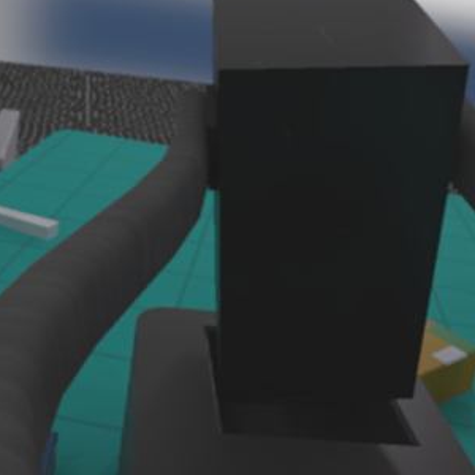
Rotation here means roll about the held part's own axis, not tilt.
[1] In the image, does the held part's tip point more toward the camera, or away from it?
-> Away
